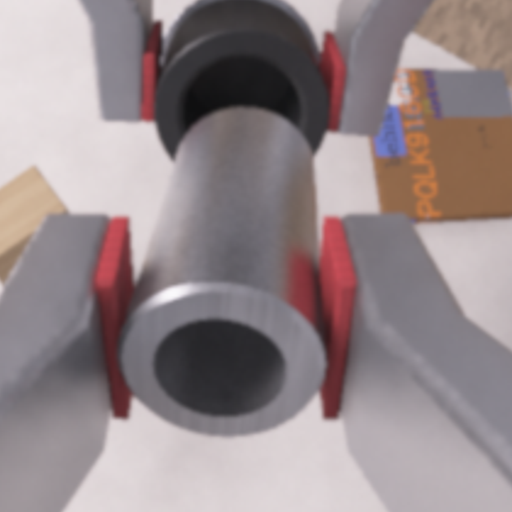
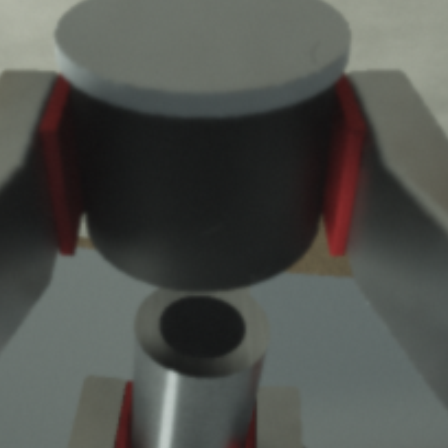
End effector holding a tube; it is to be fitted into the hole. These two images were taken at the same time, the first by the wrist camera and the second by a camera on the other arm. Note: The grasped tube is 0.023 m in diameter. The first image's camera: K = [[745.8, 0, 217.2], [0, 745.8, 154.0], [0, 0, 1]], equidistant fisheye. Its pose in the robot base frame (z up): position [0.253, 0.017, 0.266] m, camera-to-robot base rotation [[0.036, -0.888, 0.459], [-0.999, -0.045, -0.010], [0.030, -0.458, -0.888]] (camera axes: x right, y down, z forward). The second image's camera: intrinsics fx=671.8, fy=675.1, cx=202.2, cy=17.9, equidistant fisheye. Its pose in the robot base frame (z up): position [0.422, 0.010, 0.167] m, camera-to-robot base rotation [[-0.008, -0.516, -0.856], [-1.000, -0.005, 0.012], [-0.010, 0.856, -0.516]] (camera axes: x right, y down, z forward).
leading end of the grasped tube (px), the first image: [244, 173]
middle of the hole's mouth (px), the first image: [242, 115]
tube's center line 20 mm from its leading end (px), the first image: [236, 238]
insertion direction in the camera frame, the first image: [0.01, -0.43, 0.90]
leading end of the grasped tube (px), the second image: [202, 325]
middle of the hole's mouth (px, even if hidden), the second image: [202, 212]
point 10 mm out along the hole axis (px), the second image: [202, 262]
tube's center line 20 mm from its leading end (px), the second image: [194, 393]
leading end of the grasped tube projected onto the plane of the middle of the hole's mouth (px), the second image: [202, 212]
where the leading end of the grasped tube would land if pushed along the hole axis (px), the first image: [242, 115]
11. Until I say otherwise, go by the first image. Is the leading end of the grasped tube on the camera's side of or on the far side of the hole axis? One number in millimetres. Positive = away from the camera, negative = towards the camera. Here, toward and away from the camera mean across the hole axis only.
0.0
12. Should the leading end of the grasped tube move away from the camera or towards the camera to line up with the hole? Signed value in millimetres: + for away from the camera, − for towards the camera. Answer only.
0.0
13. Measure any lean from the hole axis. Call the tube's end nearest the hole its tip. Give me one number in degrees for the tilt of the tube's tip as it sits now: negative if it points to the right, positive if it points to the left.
-5°
